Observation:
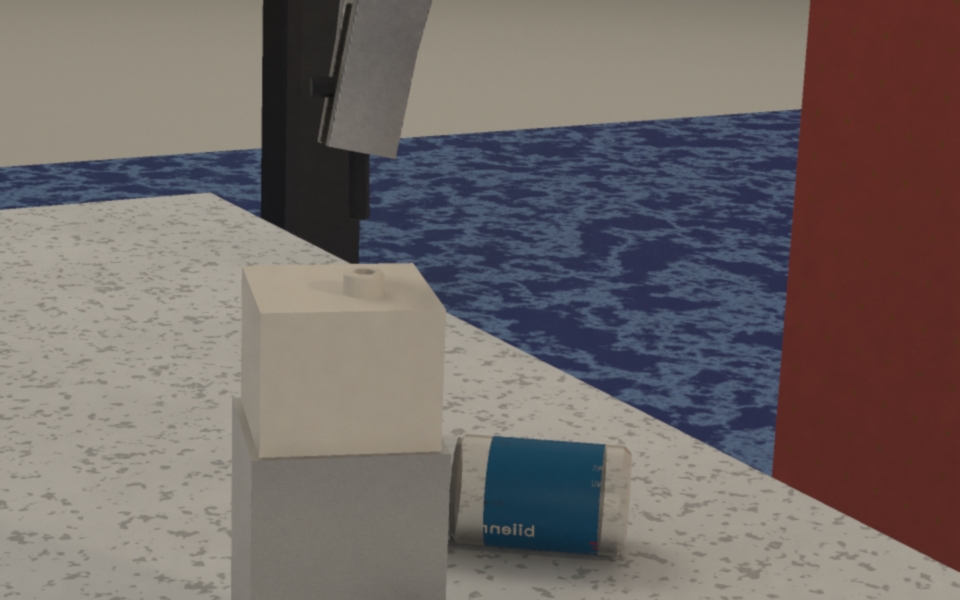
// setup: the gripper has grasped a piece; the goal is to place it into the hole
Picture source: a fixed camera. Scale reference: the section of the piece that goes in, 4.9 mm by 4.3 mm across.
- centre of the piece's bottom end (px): [359, 218]
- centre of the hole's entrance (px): [363, 271]
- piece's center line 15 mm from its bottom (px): [359, 157]
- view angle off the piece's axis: 77.9°
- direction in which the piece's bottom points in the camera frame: [-0.01, 0.97, 0.25]
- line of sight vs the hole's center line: 75.4°
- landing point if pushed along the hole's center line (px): [358, 250]
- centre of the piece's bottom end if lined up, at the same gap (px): [364, 239]
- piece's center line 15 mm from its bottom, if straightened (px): [361, 157]
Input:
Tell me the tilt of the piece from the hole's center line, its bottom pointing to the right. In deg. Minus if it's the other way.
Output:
1.8
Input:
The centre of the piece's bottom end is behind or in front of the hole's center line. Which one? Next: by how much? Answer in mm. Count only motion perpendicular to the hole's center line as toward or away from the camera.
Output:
behind, 20.3 mm
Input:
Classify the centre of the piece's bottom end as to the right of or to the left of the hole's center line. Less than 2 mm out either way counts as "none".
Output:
none
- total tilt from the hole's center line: 2.1°
